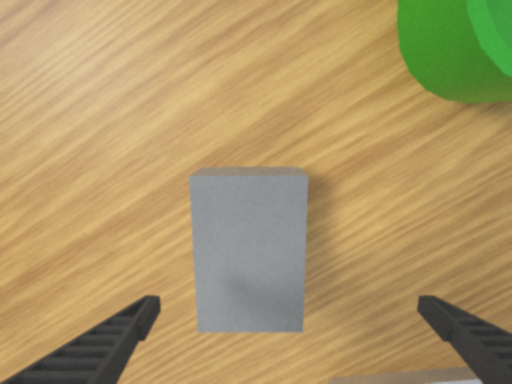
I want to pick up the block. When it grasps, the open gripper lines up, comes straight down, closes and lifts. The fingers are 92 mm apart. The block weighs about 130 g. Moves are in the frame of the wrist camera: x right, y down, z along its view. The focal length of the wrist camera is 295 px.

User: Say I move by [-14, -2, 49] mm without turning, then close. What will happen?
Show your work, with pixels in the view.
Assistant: Open fingertips: [163, 264] and [338, 264]
Their height above the table: 21 mm
Way in: clear.
The fingers overlap it by 11 mm from their tips.
Width at the pads: 53 mm
Once gripped, the pads press on it head-on.
Weight: about 130 g
Center of mass: [250, 246], 9 mm horizontally from the middle of where it's gripped
The pads can hold that.
Answer: It's held firmly, and lifts cleanly.
